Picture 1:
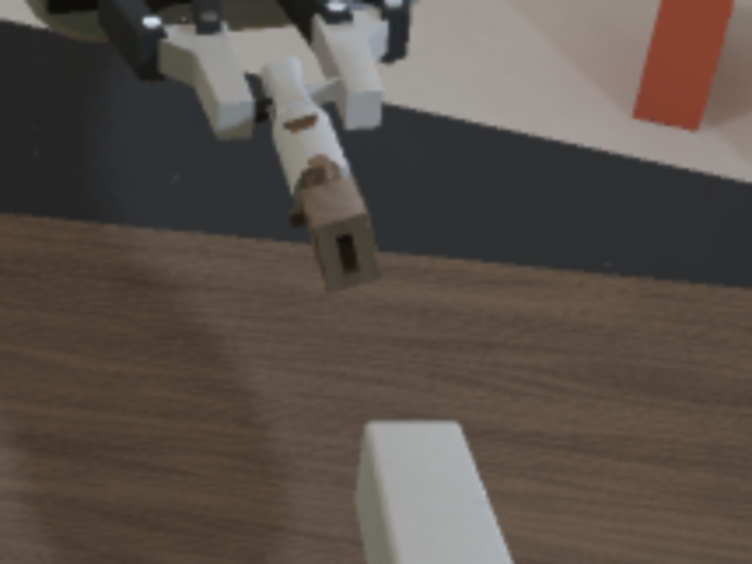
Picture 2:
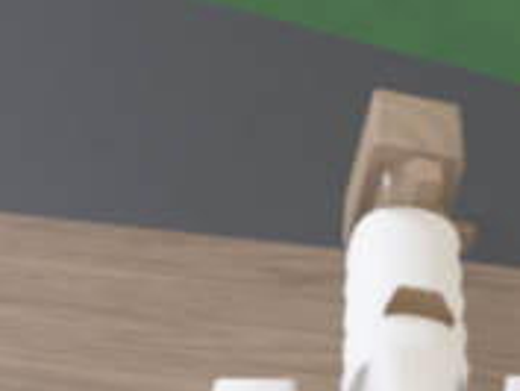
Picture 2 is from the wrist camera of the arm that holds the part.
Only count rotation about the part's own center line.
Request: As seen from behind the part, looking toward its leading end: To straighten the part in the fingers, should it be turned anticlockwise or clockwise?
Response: anticlockwise
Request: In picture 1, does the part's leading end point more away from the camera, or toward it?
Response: toward
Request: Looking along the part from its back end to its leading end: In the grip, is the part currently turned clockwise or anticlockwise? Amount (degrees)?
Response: 14° clockwise
